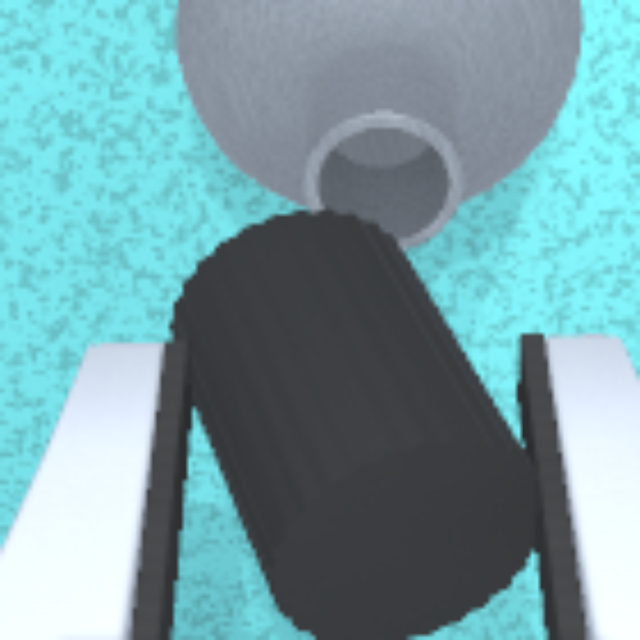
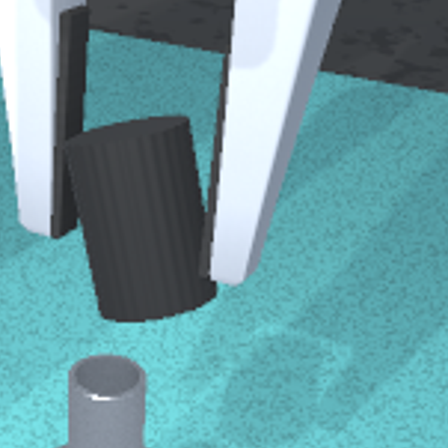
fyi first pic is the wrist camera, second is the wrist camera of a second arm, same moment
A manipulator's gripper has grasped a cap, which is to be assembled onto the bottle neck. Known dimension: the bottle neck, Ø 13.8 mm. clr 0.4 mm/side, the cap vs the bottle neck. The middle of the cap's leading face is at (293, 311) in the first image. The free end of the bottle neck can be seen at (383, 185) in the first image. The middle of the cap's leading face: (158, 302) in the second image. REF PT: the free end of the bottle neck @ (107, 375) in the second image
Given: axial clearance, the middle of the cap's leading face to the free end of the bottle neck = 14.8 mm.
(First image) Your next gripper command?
Tilt the cap's tail end 18° left and 8° to the near side, pivoting on its leading end. Shift the cap 7.3 mm right and 4.0 mm to the near side. Then push it straight on.
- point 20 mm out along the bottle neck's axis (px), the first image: (386, 302)
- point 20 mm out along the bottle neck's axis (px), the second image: (109, 273)
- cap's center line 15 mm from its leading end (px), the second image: (141, 213)
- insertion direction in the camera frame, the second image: [-0.05, 0.76, 0.65]
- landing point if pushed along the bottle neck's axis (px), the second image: (154, 376)
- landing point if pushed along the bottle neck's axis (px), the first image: (298, 224)

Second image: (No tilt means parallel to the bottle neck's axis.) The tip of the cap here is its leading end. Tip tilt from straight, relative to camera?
15° toward the camera.
